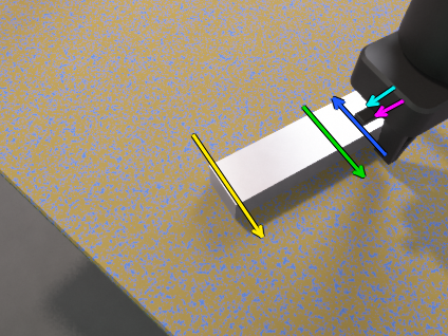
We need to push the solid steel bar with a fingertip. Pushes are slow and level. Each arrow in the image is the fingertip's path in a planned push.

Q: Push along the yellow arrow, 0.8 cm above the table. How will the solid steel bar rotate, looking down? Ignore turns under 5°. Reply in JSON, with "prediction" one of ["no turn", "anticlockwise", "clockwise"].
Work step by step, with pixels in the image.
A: The push goes from [193, 135] to [261, 235].
In the image, it goes mostly down.
The center of mass is at [309, 146]. Projected to the push's height, it's at [307, 150].
The push's line passes left of the center of mass.
Pushing down, left of the center of mass, turns it counterclockwise.
Answer: {"prediction": "anticlockwise"}
